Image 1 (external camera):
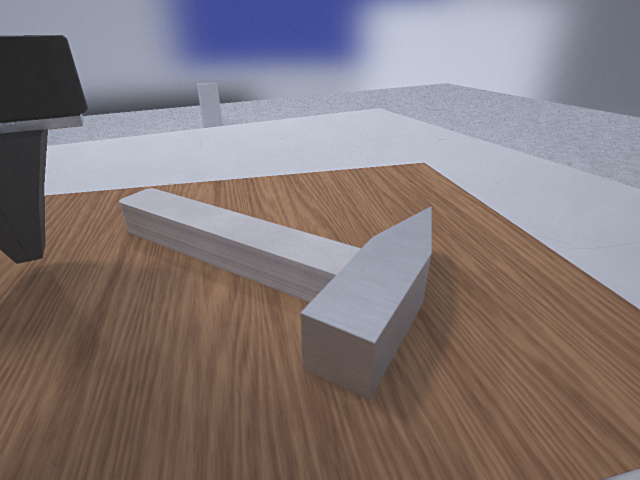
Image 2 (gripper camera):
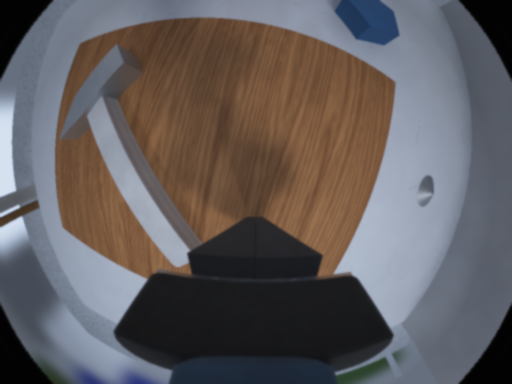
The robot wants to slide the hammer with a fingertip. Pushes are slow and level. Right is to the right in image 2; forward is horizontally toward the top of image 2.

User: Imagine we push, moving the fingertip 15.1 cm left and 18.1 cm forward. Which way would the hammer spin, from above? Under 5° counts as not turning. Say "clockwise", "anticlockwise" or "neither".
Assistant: anticlockwise

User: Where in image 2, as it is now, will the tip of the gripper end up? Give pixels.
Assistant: [113, 54]

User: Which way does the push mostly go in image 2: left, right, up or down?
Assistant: up

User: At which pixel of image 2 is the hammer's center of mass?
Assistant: [100, 99]

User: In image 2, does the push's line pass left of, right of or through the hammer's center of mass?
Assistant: Right of it

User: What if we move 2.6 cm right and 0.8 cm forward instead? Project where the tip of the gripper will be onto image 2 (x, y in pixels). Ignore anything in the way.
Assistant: [286, 216]

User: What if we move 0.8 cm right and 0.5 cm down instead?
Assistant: [263, 222]
